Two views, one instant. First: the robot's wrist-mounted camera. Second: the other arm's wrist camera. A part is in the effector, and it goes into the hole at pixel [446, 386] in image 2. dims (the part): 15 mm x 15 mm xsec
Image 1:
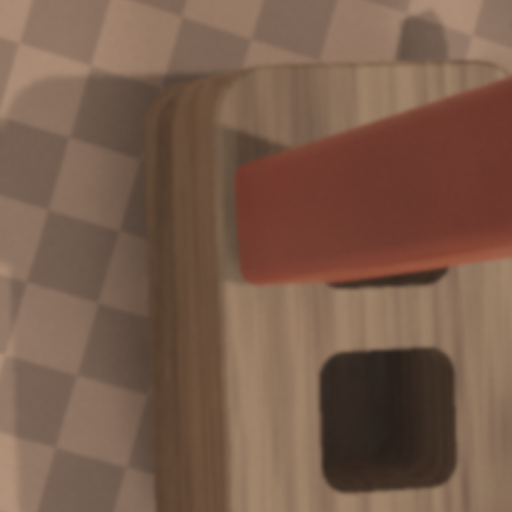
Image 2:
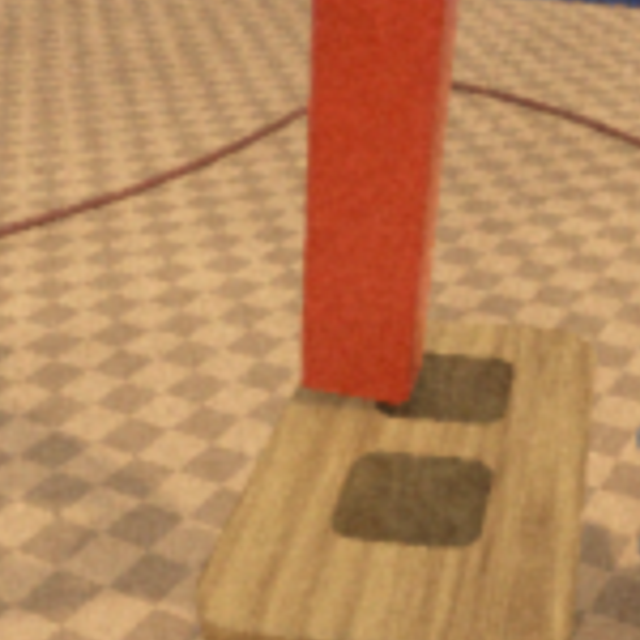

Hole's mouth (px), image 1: [382, 216]
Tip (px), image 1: [294, 222]
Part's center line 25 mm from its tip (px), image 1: [376, 204]
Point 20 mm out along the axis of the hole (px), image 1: [438, 219]
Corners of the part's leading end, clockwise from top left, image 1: [233, 163], [347, 160], [355, 281], [240, 286]
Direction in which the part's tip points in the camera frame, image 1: [-0.29, 0.09, 0.95]
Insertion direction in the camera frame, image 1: [-0.20, -0.01, 0.98]
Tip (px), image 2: [362, 372]
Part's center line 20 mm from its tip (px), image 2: [372, 231]
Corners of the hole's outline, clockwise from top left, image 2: [396, 350], [517, 358], [503, 426], [370, 416]
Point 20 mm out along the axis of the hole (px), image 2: [446, 250]
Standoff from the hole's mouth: 1 mm
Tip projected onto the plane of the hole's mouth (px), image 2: [363, 381]
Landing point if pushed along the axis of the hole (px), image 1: [291, 222]
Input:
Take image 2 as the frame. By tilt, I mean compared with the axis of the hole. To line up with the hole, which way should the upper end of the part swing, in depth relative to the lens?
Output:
Toward the lens
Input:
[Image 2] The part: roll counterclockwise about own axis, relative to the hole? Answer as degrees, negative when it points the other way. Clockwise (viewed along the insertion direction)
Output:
0.0
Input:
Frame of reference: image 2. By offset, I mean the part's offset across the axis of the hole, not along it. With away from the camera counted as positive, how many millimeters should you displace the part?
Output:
-2 mm
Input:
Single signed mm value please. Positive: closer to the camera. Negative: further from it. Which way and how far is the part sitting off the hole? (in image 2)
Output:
-2
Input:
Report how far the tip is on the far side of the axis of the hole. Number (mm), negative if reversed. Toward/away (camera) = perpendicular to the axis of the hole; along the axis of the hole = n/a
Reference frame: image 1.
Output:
-12
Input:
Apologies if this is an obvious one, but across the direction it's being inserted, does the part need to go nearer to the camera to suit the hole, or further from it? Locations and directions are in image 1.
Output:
further
